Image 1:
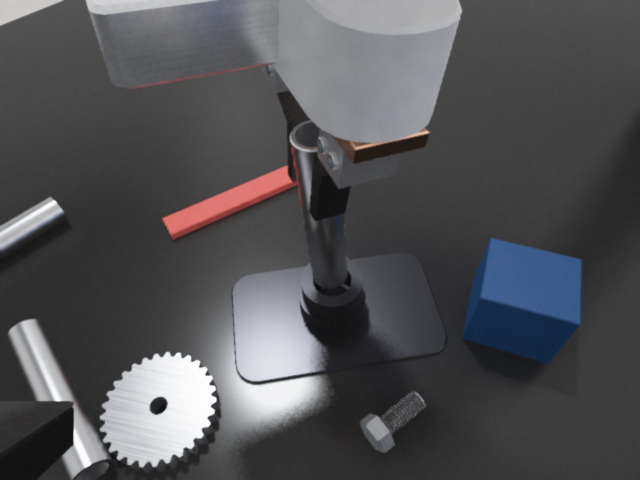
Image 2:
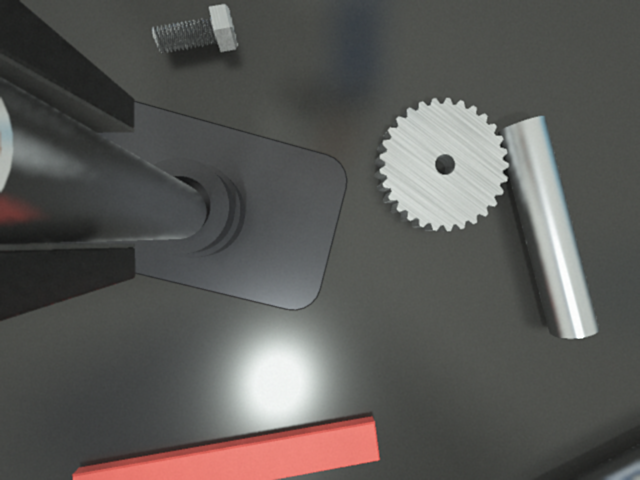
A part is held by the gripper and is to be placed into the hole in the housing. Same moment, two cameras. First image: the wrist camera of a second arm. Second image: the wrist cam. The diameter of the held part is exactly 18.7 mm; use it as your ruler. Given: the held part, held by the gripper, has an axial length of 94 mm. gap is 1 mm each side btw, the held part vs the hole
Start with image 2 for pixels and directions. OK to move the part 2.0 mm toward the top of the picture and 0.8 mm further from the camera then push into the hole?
Not yet. Swing the part's rear end 3° further from the camera, pivoting on its tip. Then make that move, and push it straight in.
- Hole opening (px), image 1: x=332, y=279
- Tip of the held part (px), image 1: x=330, y=273
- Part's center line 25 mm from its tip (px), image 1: x=326, y=244
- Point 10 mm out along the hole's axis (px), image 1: x=332, y=268
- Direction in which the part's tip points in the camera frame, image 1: [0.08, 0.62, 0.78]
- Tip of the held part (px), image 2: x=177, y=211
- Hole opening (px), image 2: x=180, y=205
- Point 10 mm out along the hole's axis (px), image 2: x=170, y=202
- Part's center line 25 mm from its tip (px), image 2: x=153, y=205
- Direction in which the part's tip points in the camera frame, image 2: [-0.13, -0.02, 0.99]
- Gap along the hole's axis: 3.0 mm
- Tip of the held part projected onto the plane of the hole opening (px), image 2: x=180, y=212
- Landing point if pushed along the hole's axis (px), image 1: x=330, y=276
